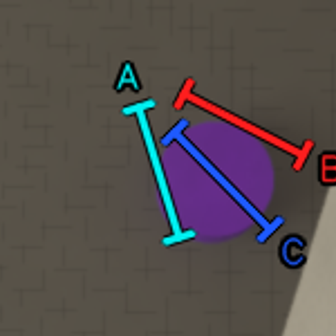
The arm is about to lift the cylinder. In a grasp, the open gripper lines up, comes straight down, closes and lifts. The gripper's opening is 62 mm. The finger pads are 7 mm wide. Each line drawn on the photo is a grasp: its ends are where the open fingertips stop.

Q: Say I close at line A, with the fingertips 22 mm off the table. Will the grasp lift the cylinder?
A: No
